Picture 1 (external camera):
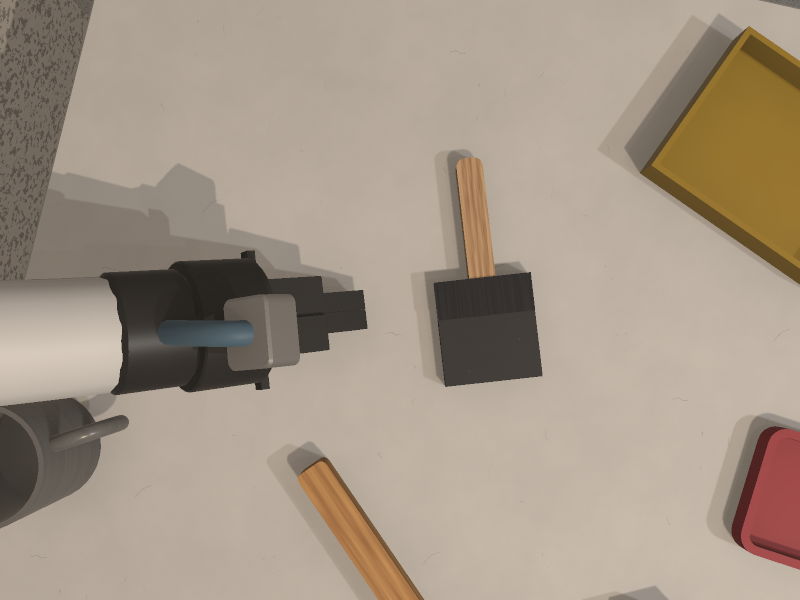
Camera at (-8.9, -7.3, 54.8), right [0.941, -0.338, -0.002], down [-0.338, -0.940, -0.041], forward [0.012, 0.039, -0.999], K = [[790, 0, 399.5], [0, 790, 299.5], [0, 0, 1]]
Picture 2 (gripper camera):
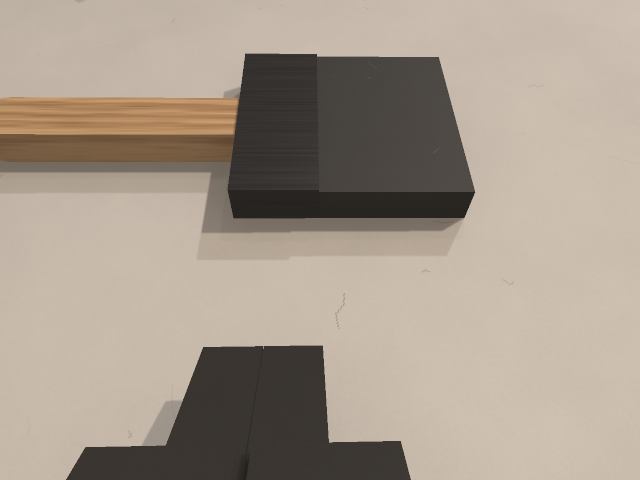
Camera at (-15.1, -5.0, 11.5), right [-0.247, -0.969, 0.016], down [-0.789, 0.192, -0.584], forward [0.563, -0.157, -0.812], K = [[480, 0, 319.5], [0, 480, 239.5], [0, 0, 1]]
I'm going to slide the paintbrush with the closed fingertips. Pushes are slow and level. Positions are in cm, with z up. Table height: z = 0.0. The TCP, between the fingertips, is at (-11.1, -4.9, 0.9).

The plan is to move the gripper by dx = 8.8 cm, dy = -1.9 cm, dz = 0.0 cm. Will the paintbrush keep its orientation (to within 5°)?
Yes

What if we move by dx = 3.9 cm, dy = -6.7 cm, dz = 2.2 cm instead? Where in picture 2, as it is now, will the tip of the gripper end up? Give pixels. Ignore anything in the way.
(487, 141)

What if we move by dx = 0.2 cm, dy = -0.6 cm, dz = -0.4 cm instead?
(287, 369)
